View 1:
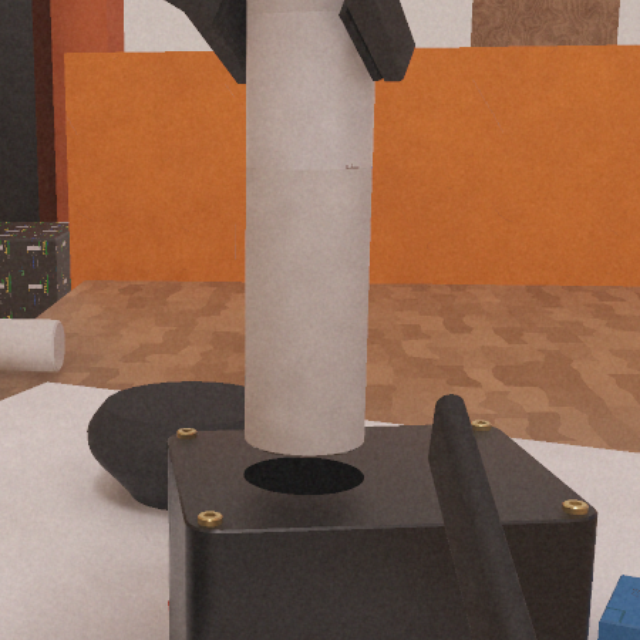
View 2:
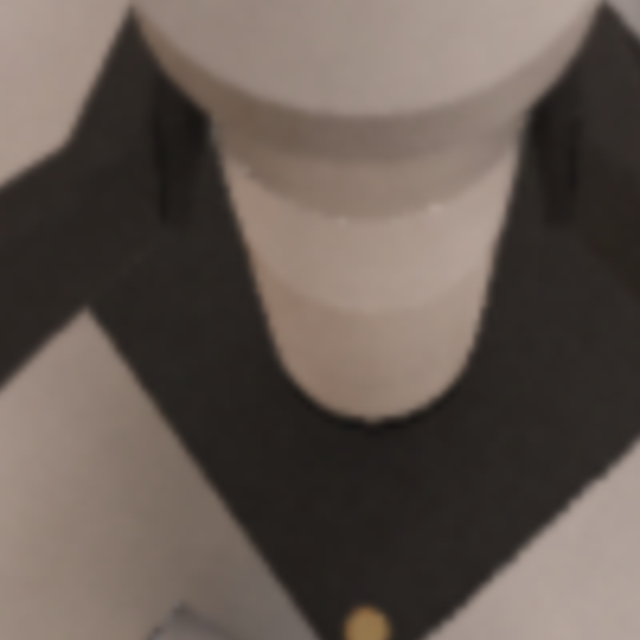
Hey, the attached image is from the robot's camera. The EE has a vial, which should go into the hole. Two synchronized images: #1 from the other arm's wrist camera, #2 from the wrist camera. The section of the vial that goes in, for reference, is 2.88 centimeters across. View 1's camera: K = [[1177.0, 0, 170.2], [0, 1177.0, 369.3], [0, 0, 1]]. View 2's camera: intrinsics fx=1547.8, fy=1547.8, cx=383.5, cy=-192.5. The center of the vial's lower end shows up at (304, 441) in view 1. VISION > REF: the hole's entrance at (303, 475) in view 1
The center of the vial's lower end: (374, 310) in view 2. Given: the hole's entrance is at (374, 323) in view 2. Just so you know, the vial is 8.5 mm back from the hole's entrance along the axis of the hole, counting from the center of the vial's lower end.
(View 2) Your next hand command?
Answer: It's lined up and straight, so push it straight in.
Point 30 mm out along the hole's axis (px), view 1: (305, 354)
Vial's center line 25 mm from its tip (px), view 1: (305, 340)
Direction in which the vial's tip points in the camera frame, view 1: [0.01, 0.97, 0.23]
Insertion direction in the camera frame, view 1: [0.01, 0.97, 0.23]
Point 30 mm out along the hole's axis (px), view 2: (373, 273)
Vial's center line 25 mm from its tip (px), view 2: (373, 266)
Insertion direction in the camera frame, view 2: [0.00, 0.50, 0.86]
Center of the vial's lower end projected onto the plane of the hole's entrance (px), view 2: (374, 323)
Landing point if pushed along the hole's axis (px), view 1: (303, 475)
